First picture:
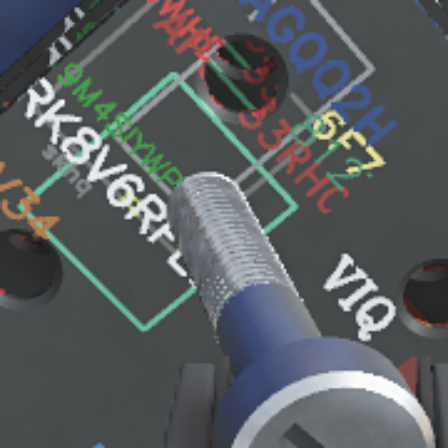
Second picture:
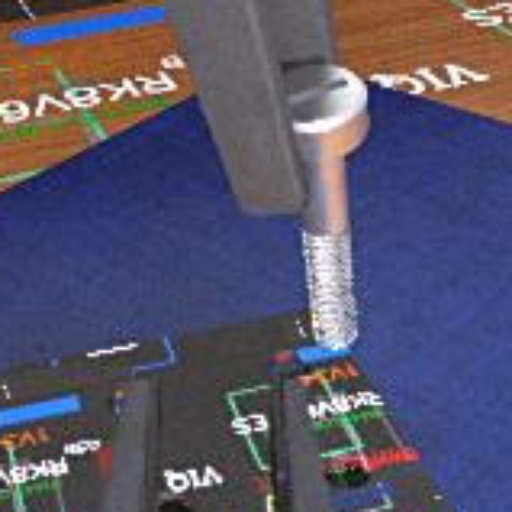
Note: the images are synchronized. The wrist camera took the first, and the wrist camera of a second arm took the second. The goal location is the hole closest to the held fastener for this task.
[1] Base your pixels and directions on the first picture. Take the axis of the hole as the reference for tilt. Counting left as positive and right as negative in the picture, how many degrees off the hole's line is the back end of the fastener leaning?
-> -13°
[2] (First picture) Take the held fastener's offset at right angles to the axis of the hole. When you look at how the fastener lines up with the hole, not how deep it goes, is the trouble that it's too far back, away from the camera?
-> Yes
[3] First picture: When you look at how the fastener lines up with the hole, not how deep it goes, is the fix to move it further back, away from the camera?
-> No
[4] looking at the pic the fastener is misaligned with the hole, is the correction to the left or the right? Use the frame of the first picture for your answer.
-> to the right
